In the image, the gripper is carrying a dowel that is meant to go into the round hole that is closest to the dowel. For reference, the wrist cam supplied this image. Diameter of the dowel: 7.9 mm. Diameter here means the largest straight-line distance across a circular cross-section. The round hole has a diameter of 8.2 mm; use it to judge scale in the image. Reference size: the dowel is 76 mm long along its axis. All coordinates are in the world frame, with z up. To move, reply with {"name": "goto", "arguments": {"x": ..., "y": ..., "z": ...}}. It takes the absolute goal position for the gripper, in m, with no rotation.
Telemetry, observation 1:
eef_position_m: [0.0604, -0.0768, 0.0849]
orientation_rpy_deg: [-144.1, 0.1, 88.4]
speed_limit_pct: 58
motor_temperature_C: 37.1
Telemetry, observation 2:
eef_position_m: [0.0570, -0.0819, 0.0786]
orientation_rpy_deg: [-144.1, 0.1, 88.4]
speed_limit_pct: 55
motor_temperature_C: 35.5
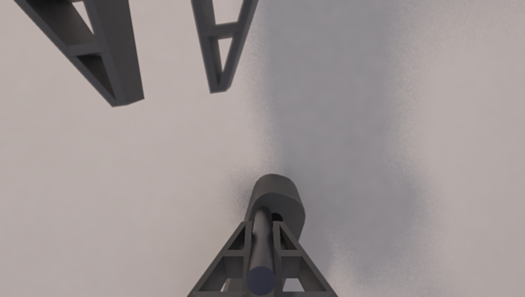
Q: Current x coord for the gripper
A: 0.0570 m
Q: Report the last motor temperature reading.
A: 35.5 C
